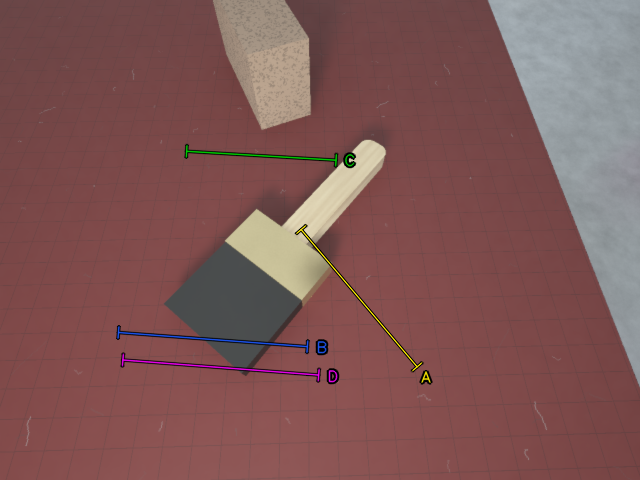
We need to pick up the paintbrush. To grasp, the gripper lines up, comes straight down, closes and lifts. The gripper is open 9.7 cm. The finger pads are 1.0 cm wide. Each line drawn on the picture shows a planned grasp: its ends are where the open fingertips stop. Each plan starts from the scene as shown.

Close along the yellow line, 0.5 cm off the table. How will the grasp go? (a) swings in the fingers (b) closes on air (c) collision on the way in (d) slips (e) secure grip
c

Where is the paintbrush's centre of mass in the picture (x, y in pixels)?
(283, 251)

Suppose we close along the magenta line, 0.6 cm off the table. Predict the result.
It slips out as the fingers close.
